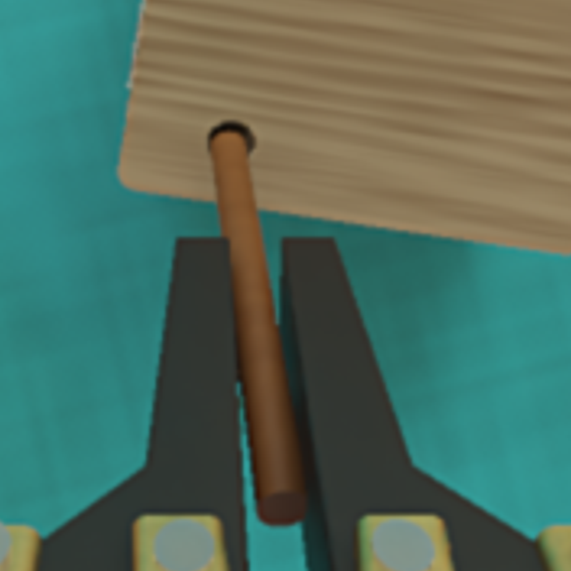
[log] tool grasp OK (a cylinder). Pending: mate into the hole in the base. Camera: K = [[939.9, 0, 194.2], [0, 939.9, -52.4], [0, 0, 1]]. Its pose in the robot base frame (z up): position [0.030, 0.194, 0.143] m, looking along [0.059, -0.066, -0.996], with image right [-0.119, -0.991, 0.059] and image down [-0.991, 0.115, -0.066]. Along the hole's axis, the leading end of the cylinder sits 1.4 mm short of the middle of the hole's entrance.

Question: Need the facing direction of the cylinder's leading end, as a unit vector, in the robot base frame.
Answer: [0.48, -0.05, -0.88]
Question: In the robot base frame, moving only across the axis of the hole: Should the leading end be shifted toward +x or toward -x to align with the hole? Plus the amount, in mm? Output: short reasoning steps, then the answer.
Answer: Move to the right ≈ 0.5 mm, along [-0.05, -1.00, 0.09]
Move further from the camera ≈ 0.3 mm, along [-0.94, 0.02, -0.34]
x: 0.5 × -0.05 + 0.3 × -0.94 = -0.3 mm
So: 0.3 mm -x
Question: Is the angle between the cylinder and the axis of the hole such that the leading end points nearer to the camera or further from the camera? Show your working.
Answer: If it were straight, the cylinder would be seen about 29° from end-on
It's seen about 37° from end-on
Its rear end leans 37 - 29 = 8° further from the camera, so its leading end points nearer to the camera
So: Nearer
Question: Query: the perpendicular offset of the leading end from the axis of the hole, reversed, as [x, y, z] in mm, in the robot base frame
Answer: [-0.3, -0.5, 0.0]
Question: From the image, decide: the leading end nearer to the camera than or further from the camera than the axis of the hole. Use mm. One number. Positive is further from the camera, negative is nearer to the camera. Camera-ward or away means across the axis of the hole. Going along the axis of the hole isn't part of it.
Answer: -0.3
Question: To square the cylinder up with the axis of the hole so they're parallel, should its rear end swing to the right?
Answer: No
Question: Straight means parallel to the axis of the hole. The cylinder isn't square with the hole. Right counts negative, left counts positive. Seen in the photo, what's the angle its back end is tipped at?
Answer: -3°
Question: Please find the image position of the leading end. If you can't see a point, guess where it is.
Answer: (227, 146)
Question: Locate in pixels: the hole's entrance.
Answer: (231, 143)
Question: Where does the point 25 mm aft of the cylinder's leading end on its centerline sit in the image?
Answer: (247, 272)
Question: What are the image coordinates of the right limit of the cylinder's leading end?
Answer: (245, 145)
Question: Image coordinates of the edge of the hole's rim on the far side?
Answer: (232, 164)
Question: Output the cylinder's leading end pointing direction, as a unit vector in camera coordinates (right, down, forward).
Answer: [-0.06, -0.42, 0.91]
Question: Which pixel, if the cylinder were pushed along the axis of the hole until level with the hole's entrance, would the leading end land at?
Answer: (227, 142)
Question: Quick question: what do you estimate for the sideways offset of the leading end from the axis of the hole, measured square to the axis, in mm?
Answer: 0.6
